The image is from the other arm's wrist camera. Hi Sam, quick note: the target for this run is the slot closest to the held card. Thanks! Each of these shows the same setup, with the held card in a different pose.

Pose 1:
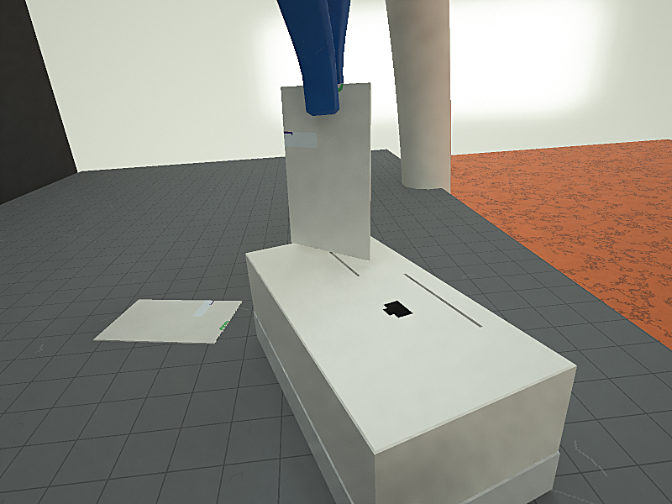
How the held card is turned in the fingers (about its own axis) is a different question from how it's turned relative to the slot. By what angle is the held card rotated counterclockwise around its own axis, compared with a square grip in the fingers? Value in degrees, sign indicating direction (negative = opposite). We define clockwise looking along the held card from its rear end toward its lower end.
-11.1

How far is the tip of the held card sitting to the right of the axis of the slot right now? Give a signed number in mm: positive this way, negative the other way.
-5

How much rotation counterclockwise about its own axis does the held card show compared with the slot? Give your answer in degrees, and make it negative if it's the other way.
30.4
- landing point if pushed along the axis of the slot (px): [328, 257]
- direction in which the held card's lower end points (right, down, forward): [0.03, 0.93, 0.36]

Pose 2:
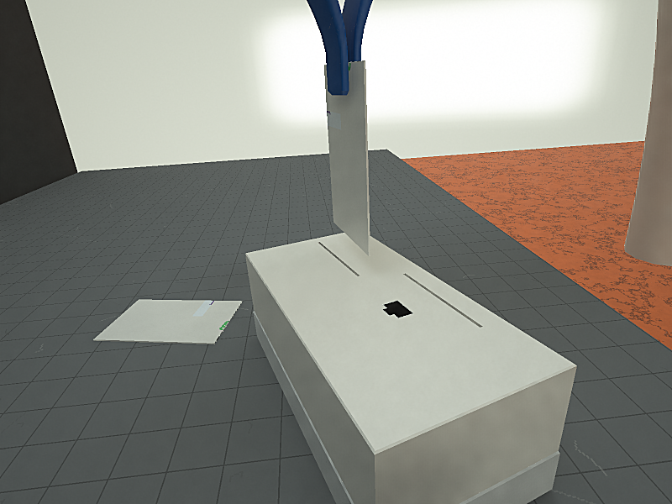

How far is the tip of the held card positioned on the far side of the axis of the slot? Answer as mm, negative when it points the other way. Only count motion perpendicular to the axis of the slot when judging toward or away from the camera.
-3

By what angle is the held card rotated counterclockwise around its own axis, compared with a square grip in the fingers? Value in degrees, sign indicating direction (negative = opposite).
-7.1

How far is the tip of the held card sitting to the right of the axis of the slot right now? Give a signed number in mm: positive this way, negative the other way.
8

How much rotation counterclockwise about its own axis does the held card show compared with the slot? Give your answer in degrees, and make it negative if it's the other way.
-5.5
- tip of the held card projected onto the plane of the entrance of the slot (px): [350, 258]
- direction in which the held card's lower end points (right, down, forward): [0.06, 0.91, 0.41]

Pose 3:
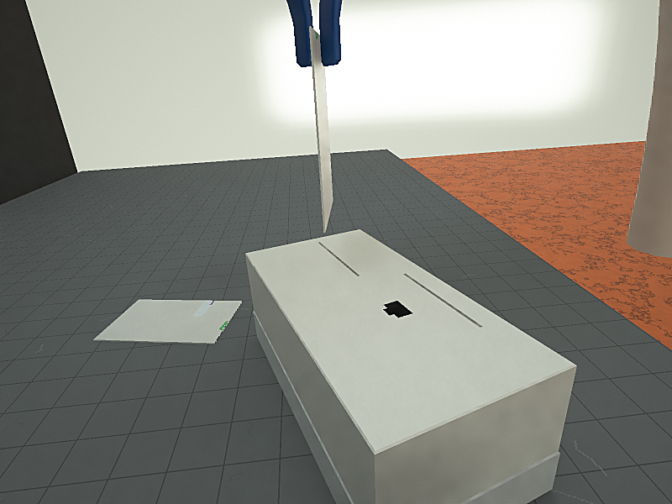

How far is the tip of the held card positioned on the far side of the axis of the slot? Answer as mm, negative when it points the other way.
-1

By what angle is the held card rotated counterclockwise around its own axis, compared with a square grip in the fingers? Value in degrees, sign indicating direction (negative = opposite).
-27.6

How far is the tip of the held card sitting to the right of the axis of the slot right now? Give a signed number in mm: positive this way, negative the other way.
-3

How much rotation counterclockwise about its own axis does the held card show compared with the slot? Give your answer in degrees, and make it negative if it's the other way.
-27.6
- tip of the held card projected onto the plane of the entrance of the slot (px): [331, 258]
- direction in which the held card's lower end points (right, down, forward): [0.05, 0.92, 0.39]

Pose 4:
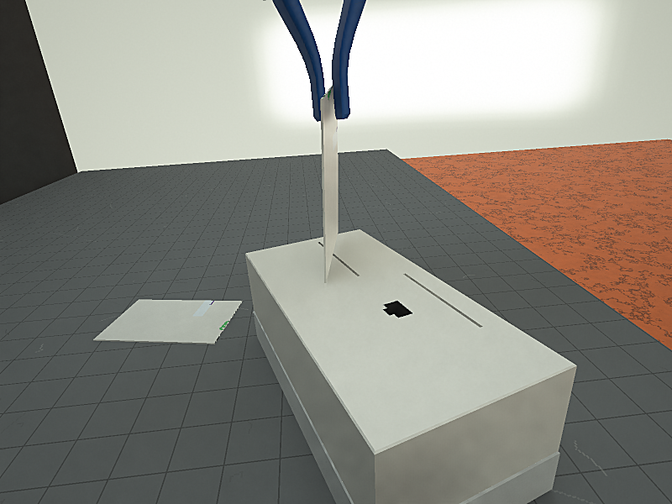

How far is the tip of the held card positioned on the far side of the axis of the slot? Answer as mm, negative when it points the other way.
-5

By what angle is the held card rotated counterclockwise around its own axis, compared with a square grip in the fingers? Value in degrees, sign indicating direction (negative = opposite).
-19.8

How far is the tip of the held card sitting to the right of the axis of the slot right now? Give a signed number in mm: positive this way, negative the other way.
-3

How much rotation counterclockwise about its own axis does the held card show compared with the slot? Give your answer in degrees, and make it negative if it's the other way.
-30.7
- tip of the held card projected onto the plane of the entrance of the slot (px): [332, 261]
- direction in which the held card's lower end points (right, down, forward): [0.00, 0.86, 0.50]

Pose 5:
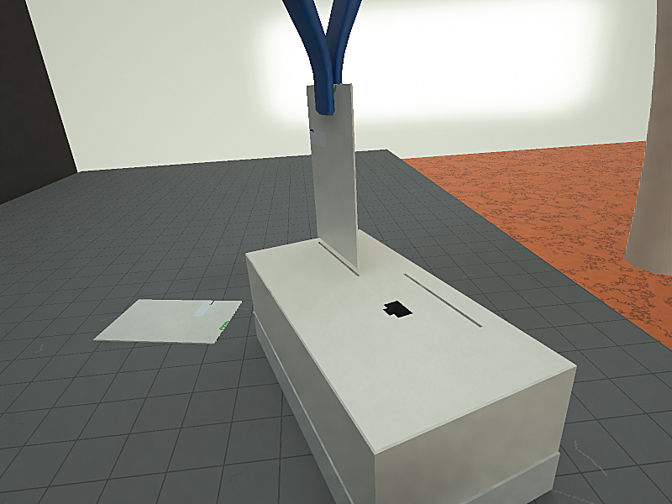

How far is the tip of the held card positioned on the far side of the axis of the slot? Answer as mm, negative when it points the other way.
0

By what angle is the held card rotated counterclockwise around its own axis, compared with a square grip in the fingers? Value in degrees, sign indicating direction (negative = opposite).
0.0

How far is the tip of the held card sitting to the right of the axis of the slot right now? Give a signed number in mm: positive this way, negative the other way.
0

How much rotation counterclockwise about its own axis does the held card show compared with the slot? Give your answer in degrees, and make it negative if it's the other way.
0.0
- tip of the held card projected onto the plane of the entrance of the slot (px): [336, 257]
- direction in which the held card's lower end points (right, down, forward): [0.05, 0.92, 0.39]

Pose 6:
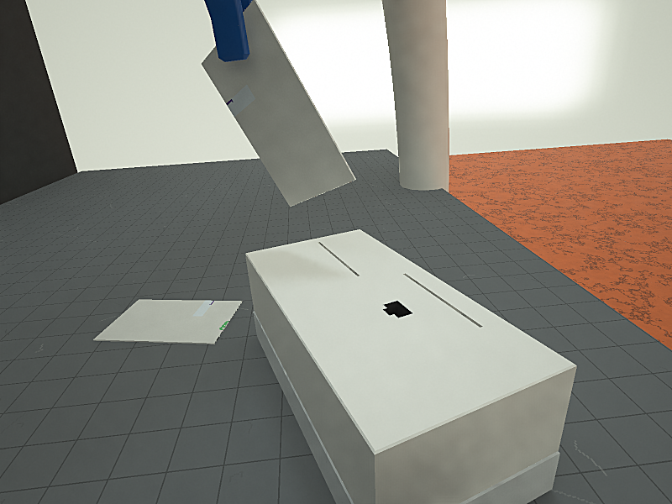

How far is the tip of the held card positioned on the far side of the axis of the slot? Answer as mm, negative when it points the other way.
-2

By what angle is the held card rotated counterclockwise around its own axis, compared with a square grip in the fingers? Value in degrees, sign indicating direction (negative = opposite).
-12.3

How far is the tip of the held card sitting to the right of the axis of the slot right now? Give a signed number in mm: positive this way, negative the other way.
-7

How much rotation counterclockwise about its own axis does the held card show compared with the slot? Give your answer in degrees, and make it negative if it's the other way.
26.0
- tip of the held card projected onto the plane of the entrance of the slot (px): [324, 259]
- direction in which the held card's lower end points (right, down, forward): [0.50, 0.82, 0.27]

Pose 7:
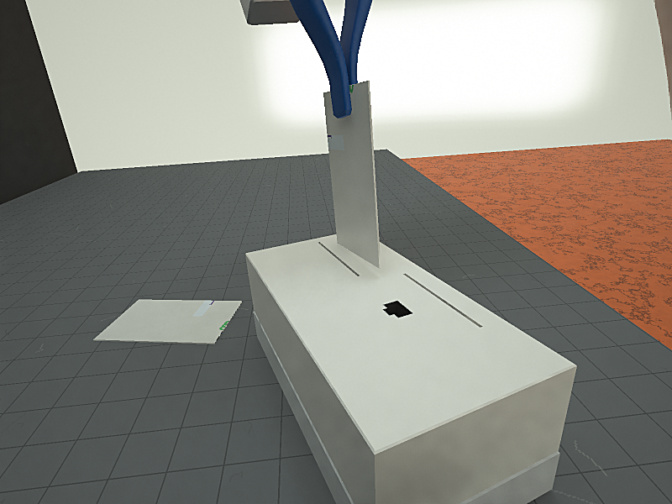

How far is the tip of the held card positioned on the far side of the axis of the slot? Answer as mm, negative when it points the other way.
-4

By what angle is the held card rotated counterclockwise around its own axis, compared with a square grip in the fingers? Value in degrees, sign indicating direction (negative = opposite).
0.0

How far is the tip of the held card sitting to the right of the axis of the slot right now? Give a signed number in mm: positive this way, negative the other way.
11

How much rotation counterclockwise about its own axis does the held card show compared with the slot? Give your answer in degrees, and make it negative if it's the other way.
-1.4
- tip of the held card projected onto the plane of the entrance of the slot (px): [356, 259]
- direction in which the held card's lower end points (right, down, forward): [0.09, 0.95, 0.31]

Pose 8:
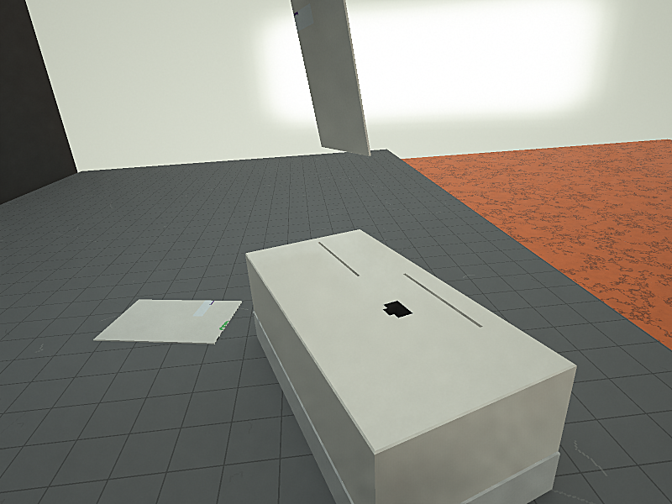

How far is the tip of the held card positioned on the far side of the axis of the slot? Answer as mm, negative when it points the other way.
-9

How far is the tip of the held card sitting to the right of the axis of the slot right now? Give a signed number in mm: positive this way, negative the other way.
6

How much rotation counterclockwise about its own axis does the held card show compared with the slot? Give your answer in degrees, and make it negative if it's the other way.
0.2
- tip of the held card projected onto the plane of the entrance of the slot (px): [348, 263]
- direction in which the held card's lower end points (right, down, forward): [0.20, 0.89, 0.40]
